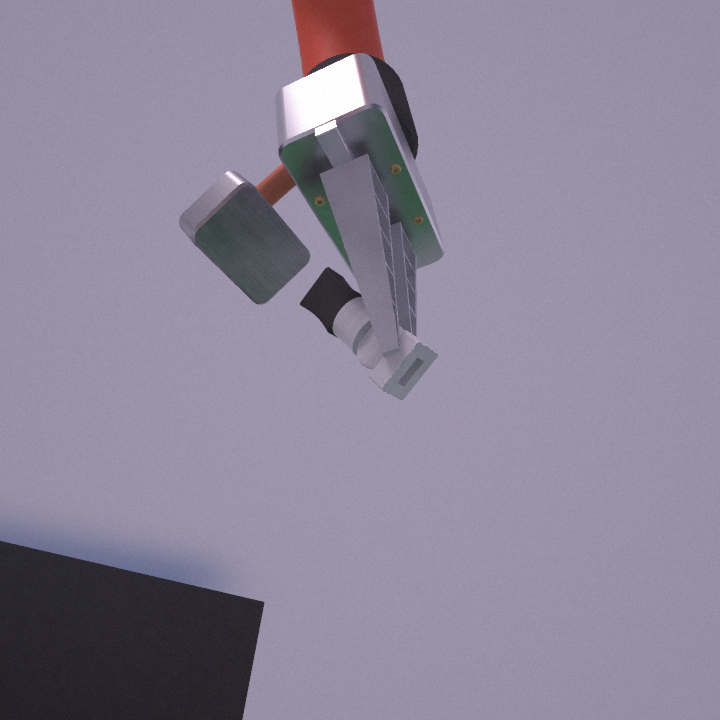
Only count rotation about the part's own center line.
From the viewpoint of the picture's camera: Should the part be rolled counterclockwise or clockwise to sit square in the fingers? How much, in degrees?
16° clockwise
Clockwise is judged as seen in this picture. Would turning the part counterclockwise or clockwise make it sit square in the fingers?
clockwise
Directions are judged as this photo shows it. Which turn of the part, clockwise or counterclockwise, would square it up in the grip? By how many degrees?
16° clockwise
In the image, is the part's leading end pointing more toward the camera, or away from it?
toward
